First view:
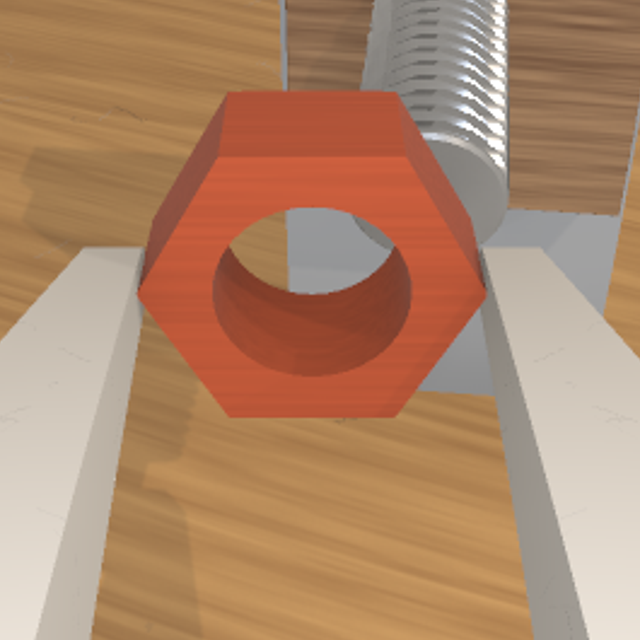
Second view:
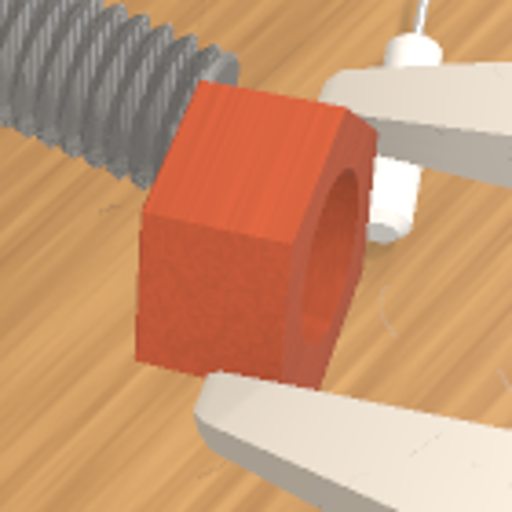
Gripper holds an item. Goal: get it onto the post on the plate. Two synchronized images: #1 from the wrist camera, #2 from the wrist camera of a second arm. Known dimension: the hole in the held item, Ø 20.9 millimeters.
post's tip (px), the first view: (427, 201)
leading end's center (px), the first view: (312, 217)
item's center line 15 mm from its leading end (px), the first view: (312, 285)
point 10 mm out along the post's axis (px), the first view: (422, 257)
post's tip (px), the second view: (205, 129)
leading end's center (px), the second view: (189, 228)
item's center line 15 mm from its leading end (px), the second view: (313, 255)
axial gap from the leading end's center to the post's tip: 4 mm
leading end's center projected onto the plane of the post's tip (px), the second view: (155, 212)
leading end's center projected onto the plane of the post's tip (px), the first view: (316, 193)
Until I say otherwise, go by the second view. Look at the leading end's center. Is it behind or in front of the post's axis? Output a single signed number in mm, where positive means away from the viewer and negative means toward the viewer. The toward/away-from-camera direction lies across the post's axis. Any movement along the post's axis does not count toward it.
-7
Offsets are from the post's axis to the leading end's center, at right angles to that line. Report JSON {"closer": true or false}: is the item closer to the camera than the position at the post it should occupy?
{"closer": true}
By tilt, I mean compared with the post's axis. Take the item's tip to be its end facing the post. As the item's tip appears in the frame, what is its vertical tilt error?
Tip tilted down
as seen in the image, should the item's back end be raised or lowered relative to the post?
it should be lowered.
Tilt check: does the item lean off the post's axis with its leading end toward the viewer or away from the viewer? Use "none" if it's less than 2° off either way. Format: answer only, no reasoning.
away
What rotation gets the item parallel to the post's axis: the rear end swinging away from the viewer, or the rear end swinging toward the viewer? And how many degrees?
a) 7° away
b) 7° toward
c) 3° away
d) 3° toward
a
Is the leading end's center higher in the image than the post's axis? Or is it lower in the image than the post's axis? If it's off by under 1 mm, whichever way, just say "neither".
lower
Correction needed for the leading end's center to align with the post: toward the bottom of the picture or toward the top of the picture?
up
